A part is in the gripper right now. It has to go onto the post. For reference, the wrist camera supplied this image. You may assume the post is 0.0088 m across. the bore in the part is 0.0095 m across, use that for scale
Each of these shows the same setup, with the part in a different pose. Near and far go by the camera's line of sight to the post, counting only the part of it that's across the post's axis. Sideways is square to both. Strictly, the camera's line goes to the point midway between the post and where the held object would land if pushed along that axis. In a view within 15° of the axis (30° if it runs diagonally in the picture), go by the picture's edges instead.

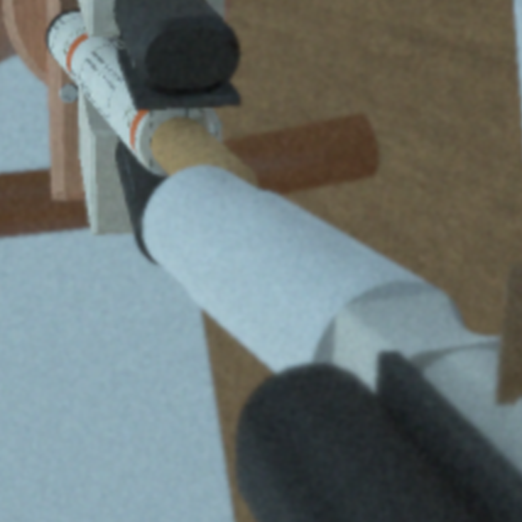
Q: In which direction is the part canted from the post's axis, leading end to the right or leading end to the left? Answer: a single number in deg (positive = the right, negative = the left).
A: -9.0
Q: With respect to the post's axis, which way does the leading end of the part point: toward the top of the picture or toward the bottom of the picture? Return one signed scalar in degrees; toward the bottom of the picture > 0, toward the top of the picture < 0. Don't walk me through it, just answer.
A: 0.8
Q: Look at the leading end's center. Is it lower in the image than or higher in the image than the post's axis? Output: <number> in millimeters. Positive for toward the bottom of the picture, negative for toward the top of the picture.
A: 0
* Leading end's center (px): (195, 219)
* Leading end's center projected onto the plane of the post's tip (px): (175, 196)
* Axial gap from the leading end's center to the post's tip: 10 mm

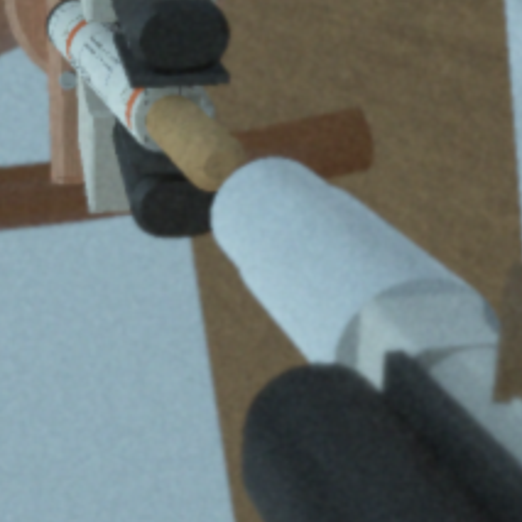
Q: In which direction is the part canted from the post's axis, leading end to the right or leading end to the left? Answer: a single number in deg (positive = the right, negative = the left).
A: 0.0
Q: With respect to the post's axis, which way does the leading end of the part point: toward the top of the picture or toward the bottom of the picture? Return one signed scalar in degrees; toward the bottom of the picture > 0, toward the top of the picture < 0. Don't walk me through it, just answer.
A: 0.0
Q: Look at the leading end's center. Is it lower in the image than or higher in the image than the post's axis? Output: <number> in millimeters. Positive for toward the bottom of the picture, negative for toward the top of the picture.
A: 0
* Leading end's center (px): (267, 212)
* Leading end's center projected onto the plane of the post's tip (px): (220, 166)
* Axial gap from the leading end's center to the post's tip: 21 mm

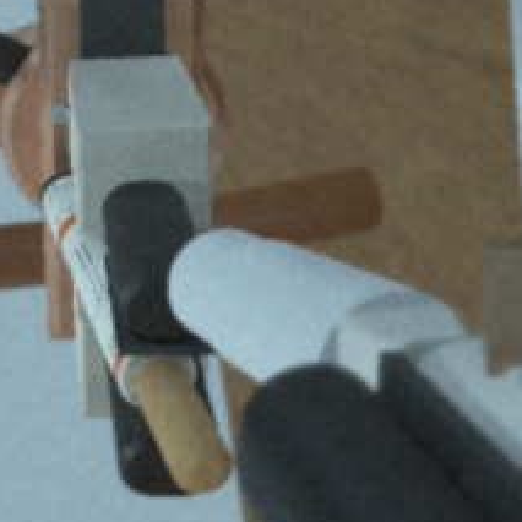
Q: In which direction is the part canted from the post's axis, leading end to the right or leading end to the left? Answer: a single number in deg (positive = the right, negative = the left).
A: -10.6
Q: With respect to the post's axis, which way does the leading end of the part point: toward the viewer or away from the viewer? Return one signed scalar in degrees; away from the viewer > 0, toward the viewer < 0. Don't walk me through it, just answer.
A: 6.8
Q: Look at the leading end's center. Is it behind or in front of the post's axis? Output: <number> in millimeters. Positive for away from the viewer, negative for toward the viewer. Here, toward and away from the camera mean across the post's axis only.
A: -26
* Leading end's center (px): (221, 283)
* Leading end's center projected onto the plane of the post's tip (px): (218, 278)
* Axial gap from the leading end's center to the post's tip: 2 mm

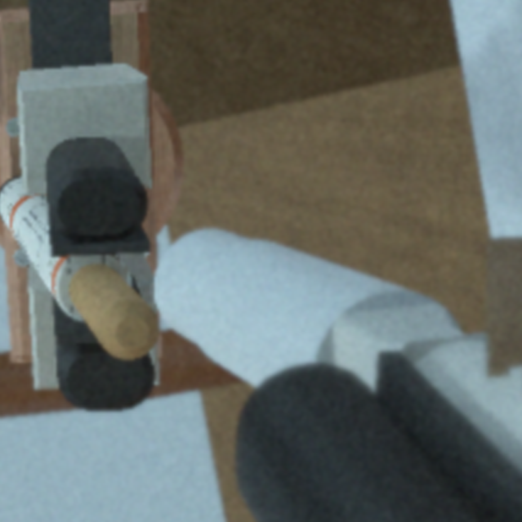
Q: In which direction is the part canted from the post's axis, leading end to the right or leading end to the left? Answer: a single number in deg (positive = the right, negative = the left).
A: -7.5
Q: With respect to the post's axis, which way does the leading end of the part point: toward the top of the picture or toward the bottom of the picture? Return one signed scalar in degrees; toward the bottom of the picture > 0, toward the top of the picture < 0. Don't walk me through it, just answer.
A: 1.3
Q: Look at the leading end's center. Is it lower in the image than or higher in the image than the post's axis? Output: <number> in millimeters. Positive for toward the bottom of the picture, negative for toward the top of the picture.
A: -10
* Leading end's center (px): (206, 284)
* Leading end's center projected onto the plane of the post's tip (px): (183, 265)
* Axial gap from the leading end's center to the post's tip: 11 mm

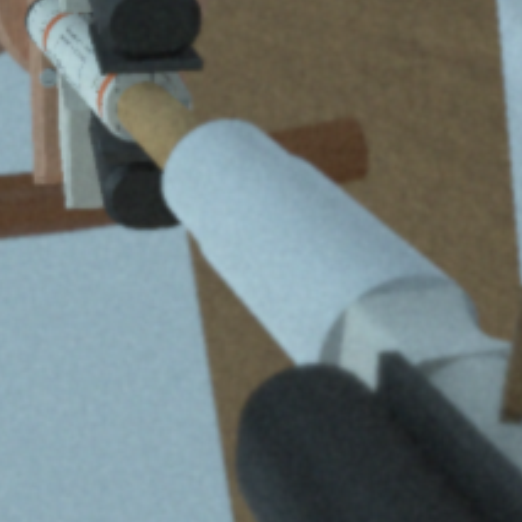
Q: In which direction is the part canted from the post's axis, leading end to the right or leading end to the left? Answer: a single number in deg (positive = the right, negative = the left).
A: -7.0
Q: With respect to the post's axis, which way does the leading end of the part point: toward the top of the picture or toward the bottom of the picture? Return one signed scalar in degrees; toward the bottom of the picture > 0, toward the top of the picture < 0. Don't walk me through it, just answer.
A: -7.1
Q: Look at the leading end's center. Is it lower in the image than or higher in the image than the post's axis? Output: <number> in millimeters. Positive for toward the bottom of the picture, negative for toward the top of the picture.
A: -2
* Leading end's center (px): (217, 173)
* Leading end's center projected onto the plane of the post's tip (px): (181, 138)
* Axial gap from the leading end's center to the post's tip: 18 mm

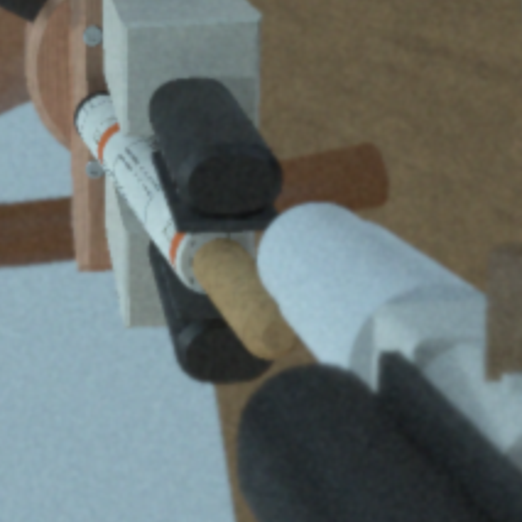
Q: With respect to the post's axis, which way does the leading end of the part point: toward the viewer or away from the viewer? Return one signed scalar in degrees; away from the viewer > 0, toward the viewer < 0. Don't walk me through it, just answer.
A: 9.6
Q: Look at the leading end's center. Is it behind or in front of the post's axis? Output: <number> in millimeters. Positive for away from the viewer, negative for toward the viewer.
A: -8
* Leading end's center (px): (314, 257)
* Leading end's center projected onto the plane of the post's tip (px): (302, 246)
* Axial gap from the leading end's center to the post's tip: 4 mm

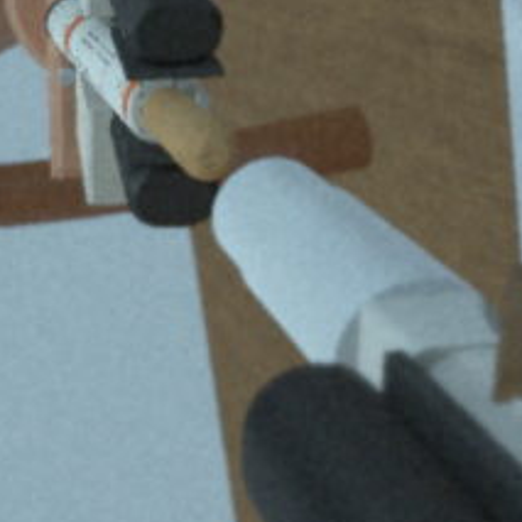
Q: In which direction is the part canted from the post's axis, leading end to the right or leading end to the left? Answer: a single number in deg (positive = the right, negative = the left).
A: 0.1
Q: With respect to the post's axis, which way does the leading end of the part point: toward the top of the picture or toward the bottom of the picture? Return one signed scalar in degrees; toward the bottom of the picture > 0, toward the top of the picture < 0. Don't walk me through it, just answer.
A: 0.0
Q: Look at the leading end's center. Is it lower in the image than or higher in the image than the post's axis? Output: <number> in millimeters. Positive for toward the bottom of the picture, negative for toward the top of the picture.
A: 0
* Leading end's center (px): (268, 212)
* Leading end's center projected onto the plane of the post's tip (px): (212, 157)
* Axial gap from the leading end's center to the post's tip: 25 mm

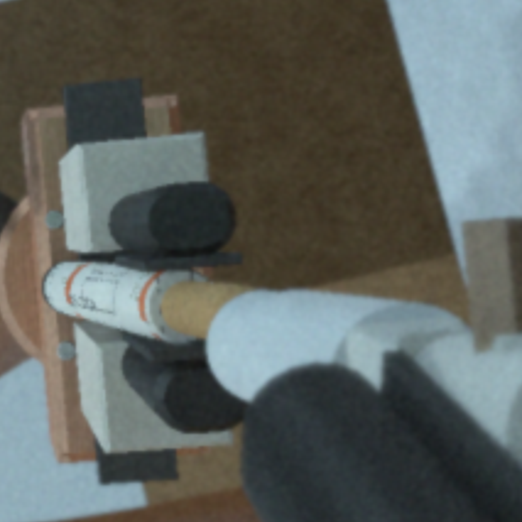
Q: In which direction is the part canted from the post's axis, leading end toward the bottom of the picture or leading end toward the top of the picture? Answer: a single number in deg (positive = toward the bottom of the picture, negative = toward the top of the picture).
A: -0.7
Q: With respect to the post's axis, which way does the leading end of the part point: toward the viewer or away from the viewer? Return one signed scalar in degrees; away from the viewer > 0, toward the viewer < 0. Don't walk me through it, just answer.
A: 2.0
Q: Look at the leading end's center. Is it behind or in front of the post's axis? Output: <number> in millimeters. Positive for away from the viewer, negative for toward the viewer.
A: -1
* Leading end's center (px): (261, 346)
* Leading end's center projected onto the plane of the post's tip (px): (233, 339)
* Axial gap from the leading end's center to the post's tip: 11 mm
